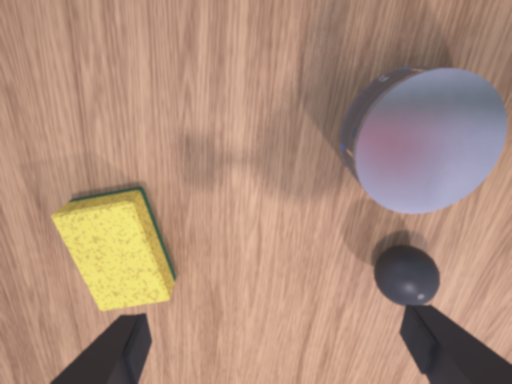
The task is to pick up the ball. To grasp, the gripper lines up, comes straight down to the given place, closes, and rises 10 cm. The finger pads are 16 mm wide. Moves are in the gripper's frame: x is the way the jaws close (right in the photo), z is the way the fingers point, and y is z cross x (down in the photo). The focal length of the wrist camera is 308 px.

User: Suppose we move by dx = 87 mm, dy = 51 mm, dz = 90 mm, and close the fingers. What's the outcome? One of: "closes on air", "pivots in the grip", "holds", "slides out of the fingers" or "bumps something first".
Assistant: holds

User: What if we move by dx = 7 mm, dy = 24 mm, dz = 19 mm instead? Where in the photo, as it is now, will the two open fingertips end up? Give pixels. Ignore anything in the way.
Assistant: [184, 331] and [390, 324]

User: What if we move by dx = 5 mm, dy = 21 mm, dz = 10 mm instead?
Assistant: [175, 342] and [395, 335]
